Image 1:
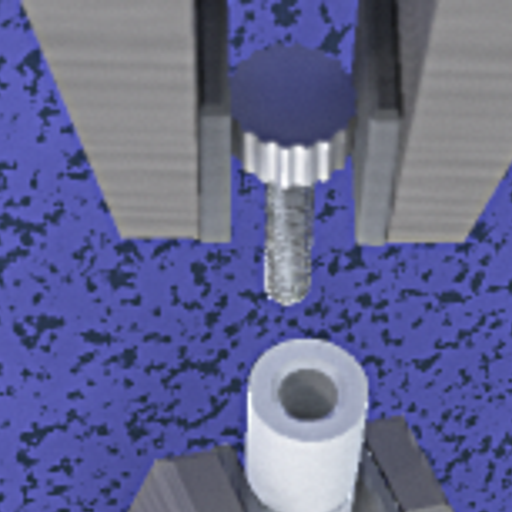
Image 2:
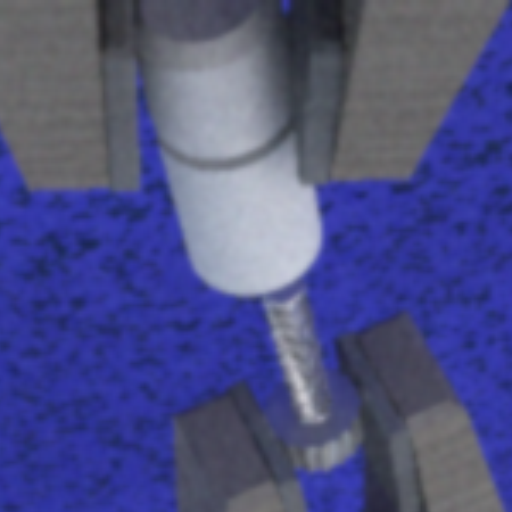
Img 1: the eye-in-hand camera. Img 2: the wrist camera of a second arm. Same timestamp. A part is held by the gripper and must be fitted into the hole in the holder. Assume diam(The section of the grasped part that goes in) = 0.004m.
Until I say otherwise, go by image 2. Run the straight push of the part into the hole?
No. Move the part 1 mm left and 4 mm closer to the camera. Then push it straight in.
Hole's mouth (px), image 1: (308, 389)
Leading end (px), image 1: (287, 285)
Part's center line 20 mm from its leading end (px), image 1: (291, 114)
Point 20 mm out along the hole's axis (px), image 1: (322, 246)
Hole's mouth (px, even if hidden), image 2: (254, 240)
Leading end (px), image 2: (282, 286)
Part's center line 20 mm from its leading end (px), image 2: (315, 419)
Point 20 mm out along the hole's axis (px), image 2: (288, 390)
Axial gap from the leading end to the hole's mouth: 11 mm
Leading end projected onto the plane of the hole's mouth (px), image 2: (264, 200)
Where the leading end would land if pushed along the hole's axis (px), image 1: (282, 358)
